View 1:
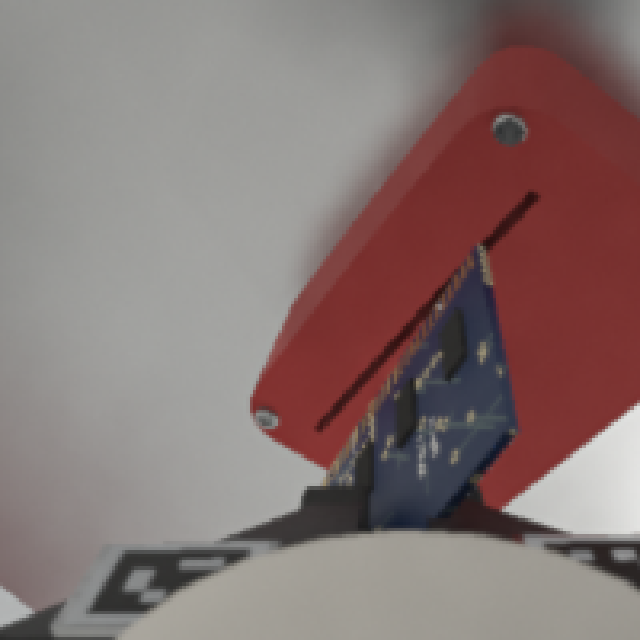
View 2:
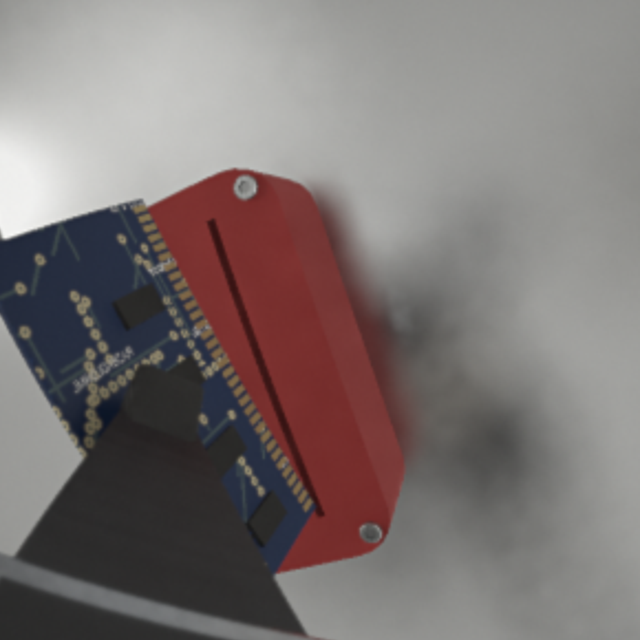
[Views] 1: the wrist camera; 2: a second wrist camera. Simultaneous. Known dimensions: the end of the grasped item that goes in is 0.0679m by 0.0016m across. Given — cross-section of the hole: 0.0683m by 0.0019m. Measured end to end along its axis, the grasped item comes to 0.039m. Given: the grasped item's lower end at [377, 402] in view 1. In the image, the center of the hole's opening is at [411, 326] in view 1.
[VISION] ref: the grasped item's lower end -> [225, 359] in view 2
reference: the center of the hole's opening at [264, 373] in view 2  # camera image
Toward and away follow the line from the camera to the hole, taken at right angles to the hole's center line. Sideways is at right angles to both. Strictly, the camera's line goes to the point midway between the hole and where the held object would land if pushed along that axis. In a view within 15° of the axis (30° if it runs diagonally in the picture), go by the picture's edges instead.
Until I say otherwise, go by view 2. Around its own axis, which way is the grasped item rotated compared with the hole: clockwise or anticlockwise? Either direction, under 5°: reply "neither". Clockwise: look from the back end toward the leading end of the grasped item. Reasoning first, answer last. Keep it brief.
Across its leading end, its midline runs from [142, 206] to [310, 502]
Matched to the hole, that would run from [157, 196] to [294, 505]
So it's rolled about 7° anticlockwise
Answer: Anticlockwise
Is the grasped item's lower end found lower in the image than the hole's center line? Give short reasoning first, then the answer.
Leading end at [225, 359], hole at [264, 373]
Gap along the axis ≈ 14.4 mm
Pushed straight in, it lands at [252, 344]
Its miss has a component of 30.8 px toward the top of the picture
Scale that way ≈ 4.79 px/mm
Offset = 30.8 / 4.79 = 6.4 mm
Answer: No
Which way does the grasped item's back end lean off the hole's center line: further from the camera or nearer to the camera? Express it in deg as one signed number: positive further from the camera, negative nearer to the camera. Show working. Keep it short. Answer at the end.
Leading end at [225, 359]
10 mm back along its center line: [198, 381]
If it were straight, that would be at [203, 372]
The difference has a component of 9.3 px further from the camera
At about 5.08 px/mm, that's 9.3 / 5.08 = 1.8 mm
Its back end leans asin(1.8 / 10) = 10° that way, so its leading end points nearer to the camera
Answer: +10
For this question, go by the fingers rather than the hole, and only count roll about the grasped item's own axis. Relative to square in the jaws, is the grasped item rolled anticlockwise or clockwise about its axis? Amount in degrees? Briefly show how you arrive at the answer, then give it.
Across its leading end, its midline runs from [142, 206] to [310, 502]
Square in the fingers, that would run from [102, 259] to [364, 467]
So it's rolled about 27° clockwise
Answer: Clockwise, 27°
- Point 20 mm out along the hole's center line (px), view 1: [390, 401]
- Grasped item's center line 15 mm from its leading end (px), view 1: [378, 466]
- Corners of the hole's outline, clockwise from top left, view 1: [527, 194], [537, 201], [323, 431], [314, 426]
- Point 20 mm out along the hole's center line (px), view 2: [228, 400]
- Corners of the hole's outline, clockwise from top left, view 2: [207, 225], [215, 222], [323, 512], [316, 514]
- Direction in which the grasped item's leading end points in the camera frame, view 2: [0.21, -0.46, 0.86]
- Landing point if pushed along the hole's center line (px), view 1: [392, 349]
